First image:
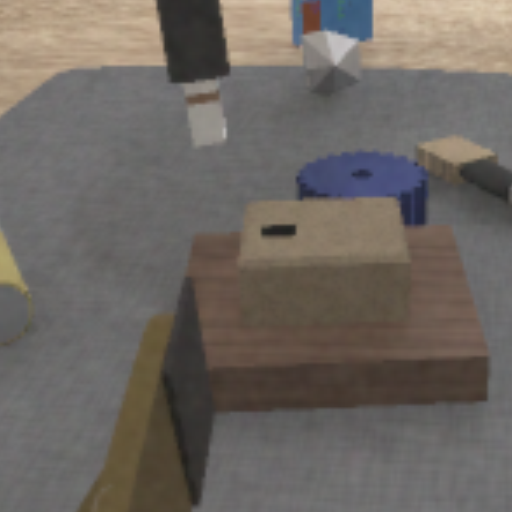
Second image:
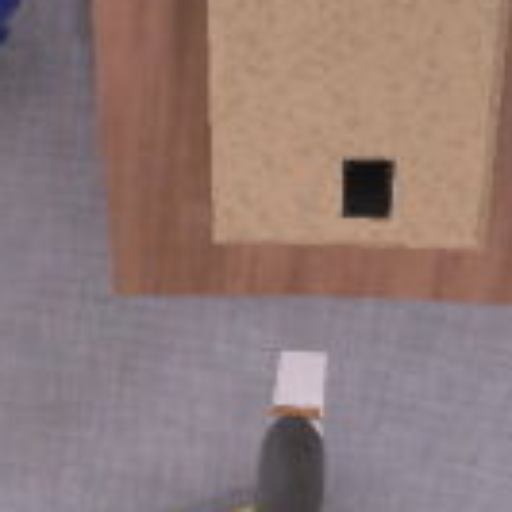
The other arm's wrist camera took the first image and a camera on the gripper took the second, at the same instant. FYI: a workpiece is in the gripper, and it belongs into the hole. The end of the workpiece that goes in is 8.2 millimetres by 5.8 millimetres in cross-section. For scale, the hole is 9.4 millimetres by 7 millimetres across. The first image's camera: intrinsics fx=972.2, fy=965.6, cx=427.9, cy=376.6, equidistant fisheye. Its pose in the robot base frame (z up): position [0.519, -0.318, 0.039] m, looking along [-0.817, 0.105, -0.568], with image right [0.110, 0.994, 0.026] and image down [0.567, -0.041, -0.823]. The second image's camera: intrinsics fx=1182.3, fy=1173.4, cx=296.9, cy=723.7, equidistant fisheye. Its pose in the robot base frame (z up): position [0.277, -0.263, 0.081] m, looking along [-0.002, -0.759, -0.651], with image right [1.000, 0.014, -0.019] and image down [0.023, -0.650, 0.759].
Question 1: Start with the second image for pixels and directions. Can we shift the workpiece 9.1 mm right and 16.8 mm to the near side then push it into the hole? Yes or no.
No. Tilt the workpiece's back end 3.4° right and 5.4° to the near side, pivoting on its leading end. Then make that move, and slide it straight in.
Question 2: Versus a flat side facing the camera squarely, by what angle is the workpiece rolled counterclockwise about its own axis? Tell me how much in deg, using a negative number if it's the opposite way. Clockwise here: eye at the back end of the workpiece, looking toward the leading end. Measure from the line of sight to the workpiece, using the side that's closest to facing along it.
3.5
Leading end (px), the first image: [210, 141]
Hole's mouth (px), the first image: [278, 230]
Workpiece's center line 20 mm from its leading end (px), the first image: [198, 69]
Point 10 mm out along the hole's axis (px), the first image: [276, 196]
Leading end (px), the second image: [303, 375]
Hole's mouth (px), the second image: [367, 189]
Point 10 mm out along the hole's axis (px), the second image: [370, 218]
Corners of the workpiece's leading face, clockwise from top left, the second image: [282, 350], [325, 353], [323, 399], [281, 396]
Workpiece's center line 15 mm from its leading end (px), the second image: [294, 450]
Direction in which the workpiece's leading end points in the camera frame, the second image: [0.08, -0.82, 0.57]
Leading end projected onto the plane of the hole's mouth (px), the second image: [305, 292]
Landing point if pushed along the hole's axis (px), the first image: [216, 220]
